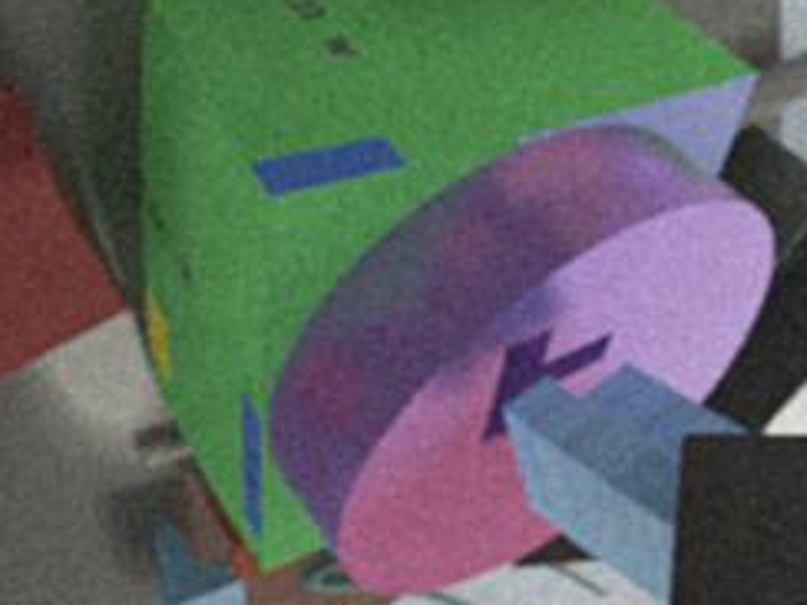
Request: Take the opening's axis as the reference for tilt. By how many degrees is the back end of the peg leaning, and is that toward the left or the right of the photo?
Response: 9°, toward the right.
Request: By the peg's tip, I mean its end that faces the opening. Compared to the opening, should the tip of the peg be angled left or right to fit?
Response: Right.
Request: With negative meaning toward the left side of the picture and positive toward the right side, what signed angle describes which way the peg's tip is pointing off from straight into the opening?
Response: -9°
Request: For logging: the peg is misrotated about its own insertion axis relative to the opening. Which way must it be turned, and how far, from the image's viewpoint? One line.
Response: clockwise 13 degrees
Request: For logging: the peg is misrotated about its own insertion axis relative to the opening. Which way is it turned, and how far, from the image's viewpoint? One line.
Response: counterclockwise 13 degrees
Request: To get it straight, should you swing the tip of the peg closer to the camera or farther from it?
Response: closer
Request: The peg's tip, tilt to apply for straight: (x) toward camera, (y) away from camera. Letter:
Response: x
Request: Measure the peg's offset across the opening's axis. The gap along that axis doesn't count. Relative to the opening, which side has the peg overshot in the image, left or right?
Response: Left
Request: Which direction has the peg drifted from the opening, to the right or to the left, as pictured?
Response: It has drifted to the left.
